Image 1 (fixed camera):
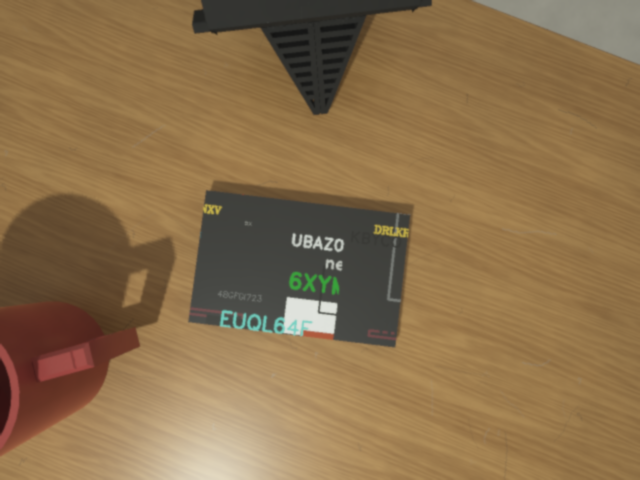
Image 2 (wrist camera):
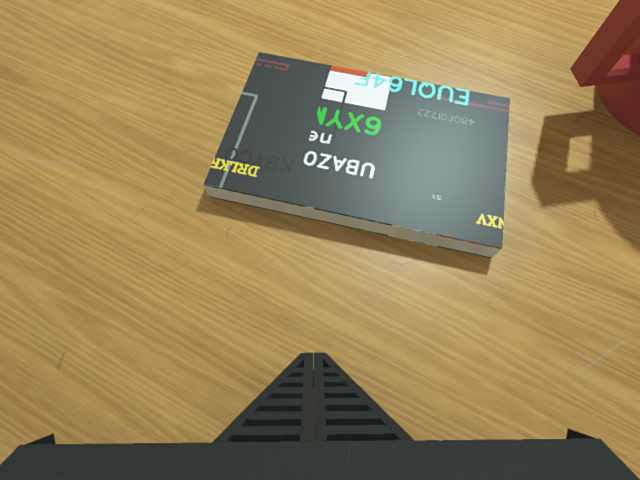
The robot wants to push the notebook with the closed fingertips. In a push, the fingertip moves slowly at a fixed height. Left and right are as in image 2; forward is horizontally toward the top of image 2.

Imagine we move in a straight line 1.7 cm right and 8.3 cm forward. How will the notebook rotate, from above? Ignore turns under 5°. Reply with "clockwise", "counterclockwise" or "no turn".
no turn
